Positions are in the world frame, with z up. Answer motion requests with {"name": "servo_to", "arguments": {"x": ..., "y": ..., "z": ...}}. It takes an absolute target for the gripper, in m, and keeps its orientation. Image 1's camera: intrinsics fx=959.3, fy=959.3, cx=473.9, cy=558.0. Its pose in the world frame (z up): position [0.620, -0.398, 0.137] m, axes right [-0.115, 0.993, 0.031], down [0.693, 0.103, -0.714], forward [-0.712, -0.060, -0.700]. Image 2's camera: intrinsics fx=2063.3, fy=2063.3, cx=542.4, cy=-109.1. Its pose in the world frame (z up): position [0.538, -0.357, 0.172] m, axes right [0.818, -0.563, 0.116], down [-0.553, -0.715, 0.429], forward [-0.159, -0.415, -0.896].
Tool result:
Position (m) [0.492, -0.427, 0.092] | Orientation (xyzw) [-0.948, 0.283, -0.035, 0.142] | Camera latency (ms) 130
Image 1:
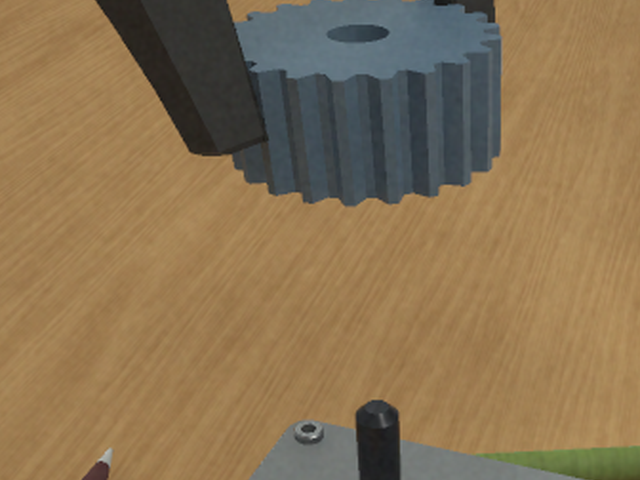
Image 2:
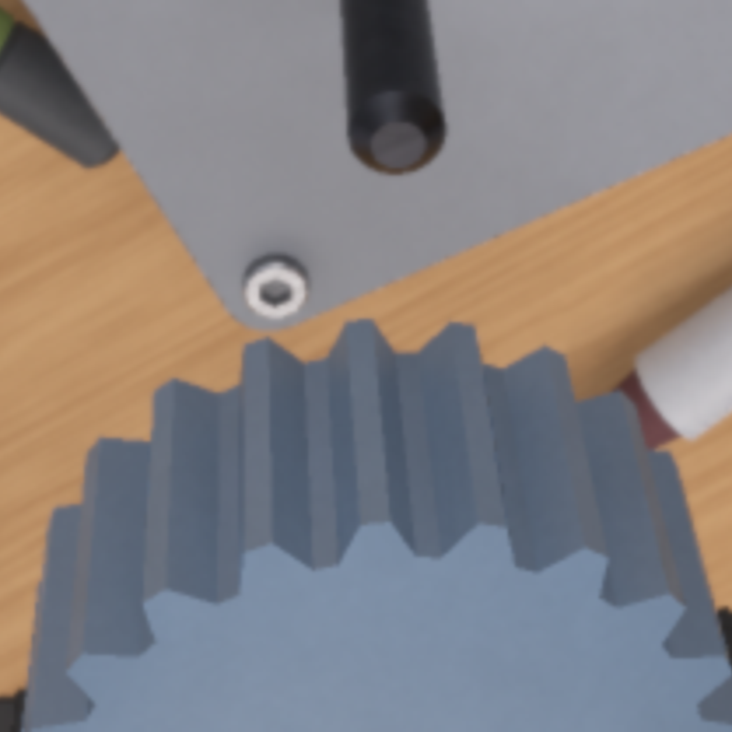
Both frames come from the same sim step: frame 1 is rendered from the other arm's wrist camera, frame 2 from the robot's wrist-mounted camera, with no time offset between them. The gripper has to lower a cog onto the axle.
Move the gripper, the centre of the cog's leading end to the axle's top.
{"name": "servo_to", "arguments": {"x": 0.497, "y": -0.426, "z": 0.054}}
